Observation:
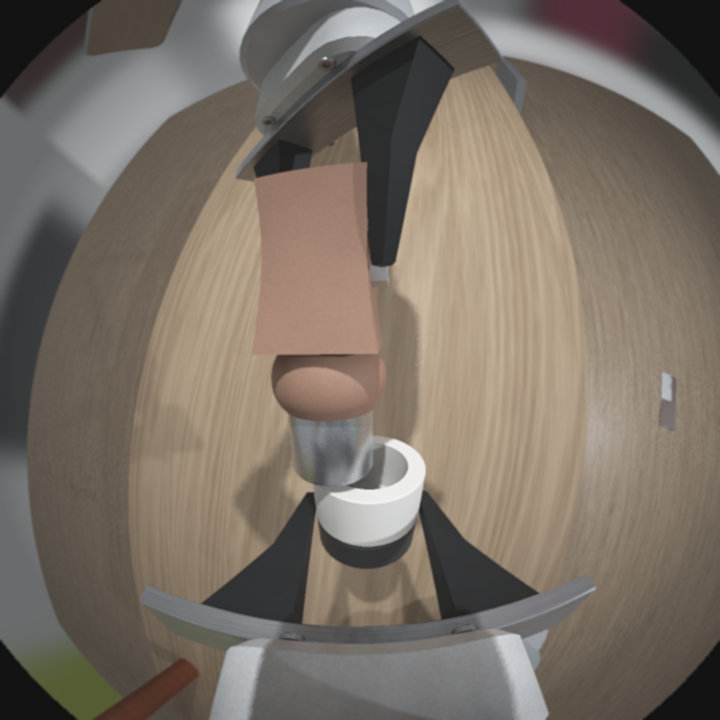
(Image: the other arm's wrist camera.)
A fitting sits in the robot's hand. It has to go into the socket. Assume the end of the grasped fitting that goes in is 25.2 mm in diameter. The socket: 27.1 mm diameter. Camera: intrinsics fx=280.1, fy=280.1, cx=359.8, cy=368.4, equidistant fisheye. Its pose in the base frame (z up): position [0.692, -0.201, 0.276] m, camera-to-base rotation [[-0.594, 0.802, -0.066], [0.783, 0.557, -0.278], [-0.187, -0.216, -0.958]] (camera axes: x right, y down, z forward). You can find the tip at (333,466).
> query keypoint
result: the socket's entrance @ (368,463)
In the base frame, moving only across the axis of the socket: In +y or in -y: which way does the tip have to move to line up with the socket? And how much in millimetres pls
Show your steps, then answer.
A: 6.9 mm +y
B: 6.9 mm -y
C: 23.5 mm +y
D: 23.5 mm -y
Move right ≈ 11.7 mm, along [-0.60, 0.77, -0.22]
Move away from the camera ≈ 4.6 mm, along [-0.28, -0.46, -0.84]
y: 11.7 × 0.77 + 4.6 × -0.46 = 6.9 mm
=> A
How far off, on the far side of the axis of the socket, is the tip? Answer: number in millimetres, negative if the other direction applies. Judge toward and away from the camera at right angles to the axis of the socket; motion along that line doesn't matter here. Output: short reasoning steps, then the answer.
Tip at (333,466), socket at (368,463)
Gap along the axis ≈ 2.6 mm
Pushed straight in, it lands at (333,472)
Its miss has a component of 8.3 px towards the camera
Scale that way ≈ 1.81 px/mm
Offset = 8.3 / 1.81 = 4.6 mm
=> -4.6
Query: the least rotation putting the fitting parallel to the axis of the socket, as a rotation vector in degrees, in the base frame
[-5, 5, -3]
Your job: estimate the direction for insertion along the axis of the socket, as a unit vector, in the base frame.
[0.75, 0.44, -0.49]
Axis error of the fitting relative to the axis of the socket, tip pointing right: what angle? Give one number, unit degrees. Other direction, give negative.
1
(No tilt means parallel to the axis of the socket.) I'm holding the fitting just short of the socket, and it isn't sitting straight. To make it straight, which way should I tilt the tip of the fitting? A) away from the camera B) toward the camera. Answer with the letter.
A
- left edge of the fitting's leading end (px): (296,465)
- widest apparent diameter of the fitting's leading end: 75 px
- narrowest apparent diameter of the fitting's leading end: 36 px
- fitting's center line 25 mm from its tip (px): (329,390)
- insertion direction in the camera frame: [-0.01, 0.95, 0.30]
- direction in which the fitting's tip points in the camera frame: [0.02, 0.99, 0.17]
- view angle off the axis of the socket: 53 degrees
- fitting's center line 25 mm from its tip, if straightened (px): (330,394)
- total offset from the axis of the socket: 12.6 mm
